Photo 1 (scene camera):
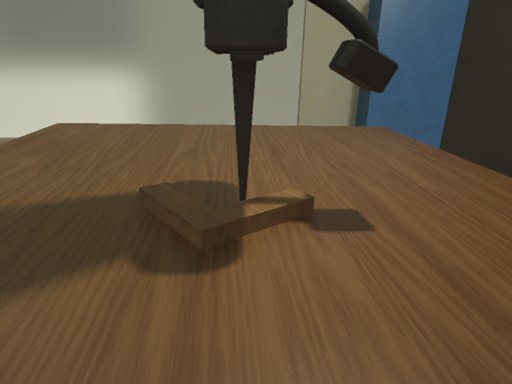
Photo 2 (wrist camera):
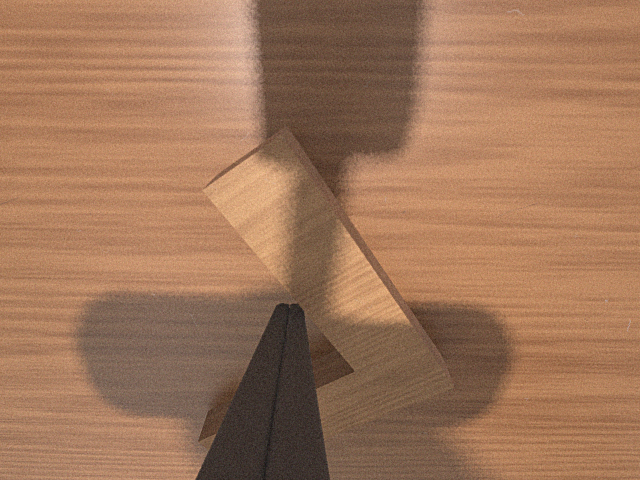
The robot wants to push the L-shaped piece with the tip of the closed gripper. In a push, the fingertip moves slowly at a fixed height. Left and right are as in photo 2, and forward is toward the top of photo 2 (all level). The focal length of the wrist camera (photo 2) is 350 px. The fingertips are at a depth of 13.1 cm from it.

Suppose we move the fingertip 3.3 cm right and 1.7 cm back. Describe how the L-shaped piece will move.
It slides, and turns clockwise by about 15° (seen from above).

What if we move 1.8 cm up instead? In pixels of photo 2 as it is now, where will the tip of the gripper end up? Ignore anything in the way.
(284, 342)

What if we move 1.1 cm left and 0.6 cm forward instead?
(258, 293)

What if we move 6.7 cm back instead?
(295, 422)
